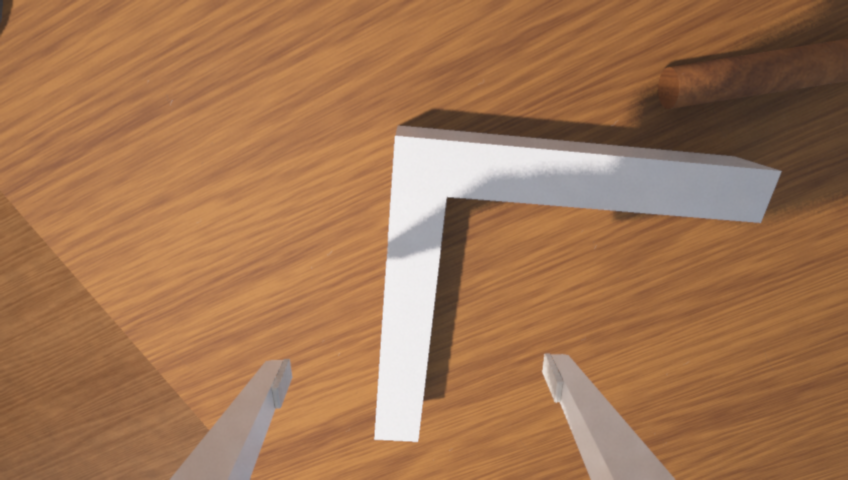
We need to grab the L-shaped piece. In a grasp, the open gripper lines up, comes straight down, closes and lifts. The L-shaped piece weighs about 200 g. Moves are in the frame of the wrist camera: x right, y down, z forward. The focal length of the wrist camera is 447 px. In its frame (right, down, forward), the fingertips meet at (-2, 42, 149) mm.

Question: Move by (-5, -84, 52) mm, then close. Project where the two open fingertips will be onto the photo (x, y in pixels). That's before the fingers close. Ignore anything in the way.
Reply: (314, 148) and (501, 145)

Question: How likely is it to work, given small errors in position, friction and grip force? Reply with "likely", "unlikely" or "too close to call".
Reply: unlikely
